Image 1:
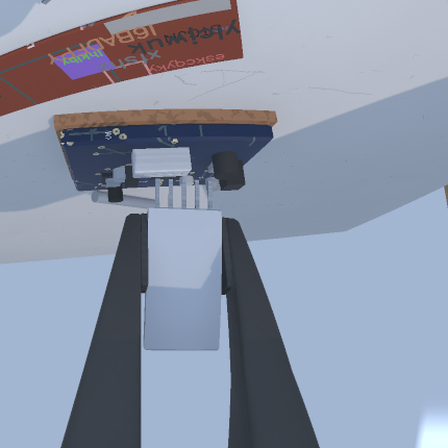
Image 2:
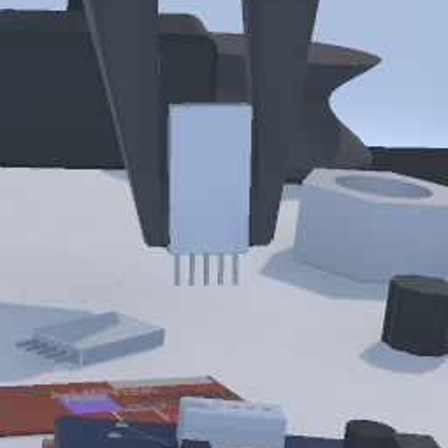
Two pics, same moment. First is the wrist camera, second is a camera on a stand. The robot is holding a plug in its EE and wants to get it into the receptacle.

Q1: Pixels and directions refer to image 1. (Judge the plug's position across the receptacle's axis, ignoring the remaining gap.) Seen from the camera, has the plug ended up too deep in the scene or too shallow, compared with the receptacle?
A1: Too shallow
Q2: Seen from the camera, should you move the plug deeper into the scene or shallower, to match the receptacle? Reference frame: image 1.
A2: Deeper
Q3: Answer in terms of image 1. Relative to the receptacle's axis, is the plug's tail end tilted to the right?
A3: no
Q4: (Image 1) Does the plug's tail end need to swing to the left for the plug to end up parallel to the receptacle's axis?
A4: no
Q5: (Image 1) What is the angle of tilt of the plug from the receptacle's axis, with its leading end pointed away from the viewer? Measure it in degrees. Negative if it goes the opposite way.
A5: 1
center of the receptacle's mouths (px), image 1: [162, 174]
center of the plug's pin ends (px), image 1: [183, 180]
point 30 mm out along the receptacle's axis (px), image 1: [171, 282]
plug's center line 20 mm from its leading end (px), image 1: [183, 285]
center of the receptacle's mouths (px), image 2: [233, 406]
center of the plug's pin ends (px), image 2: [206, 284]
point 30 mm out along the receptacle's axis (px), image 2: [258, 220]
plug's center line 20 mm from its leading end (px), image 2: [208, 172]
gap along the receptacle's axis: 10.6 mm
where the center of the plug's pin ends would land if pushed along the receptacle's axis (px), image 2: [198, 342]
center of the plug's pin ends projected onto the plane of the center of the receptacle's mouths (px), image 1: [177, 129]
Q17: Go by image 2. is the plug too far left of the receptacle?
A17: yes
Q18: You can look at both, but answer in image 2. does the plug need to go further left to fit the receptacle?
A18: no
